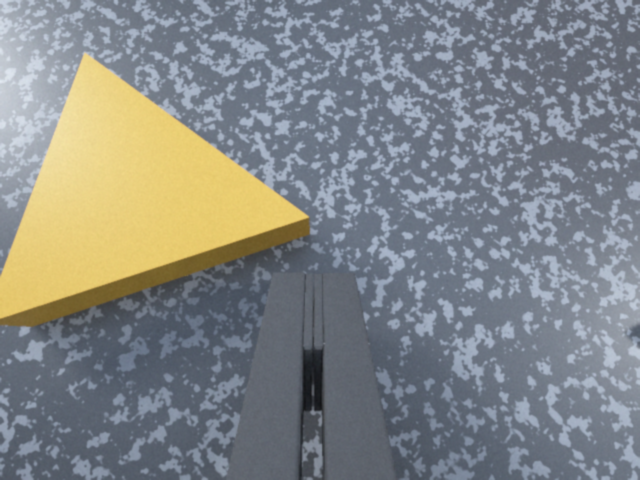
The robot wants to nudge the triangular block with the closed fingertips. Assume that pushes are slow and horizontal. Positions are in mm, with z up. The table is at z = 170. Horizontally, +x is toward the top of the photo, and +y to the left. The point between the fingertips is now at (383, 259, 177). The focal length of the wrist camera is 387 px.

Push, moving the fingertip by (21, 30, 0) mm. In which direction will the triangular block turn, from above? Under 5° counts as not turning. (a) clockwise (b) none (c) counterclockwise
c
